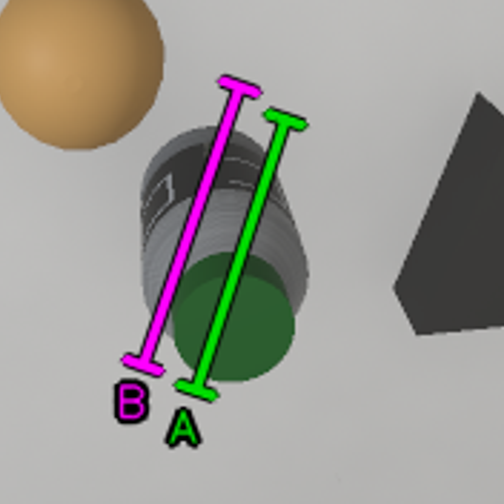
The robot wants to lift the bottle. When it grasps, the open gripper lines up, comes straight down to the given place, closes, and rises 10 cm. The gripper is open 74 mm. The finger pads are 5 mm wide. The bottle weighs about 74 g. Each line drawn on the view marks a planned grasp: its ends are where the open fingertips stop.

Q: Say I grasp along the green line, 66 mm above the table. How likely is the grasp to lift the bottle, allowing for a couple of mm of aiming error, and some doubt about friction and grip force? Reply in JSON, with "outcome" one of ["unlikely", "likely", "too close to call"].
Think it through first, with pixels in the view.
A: Open fingertips: [196, 390] and [285, 119]
Way in: clear.
The fingers overlap it by 23 mm from their tips.
Width at the pads: 37 mm
Once gripped, the pads press on it about 30° from head-on.
Weight: about 74 g
Center of mass: [218, 245], 1 mm horizontally from the middle of where it's gripped
The pads can hold that.
Answer: {"outcome": "likely"}
